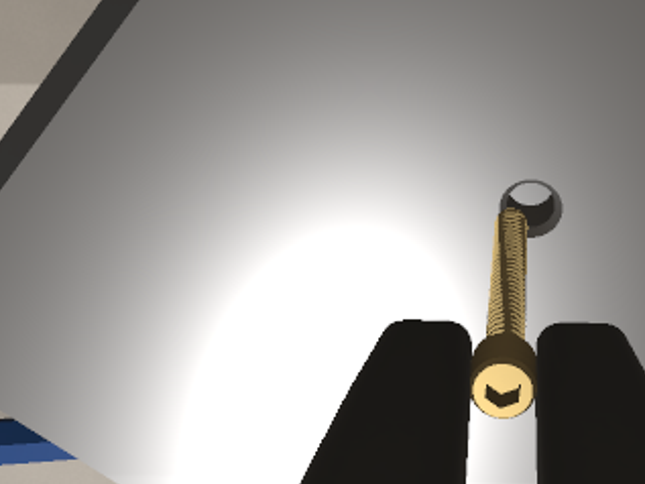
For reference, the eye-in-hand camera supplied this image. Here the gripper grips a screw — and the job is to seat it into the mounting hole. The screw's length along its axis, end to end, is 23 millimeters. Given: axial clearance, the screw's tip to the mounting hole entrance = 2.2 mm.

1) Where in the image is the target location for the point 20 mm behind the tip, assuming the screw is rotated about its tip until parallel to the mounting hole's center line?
(509, 378)
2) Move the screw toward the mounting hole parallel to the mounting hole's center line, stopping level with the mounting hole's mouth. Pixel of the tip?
(511, 209)
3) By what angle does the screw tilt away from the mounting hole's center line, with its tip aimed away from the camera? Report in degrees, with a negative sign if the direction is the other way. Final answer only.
3
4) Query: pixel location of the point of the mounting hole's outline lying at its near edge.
(530, 186)
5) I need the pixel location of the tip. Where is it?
(511, 222)
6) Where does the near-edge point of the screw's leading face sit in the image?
(511, 207)
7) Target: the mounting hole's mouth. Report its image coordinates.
(530, 208)
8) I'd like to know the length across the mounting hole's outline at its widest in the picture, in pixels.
49 px
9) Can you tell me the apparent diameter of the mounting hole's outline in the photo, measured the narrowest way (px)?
44 px
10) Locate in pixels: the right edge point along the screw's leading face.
(527, 222)
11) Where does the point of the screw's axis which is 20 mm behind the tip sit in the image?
(504, 367)
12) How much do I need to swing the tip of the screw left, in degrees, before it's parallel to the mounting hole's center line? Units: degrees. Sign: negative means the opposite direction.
1
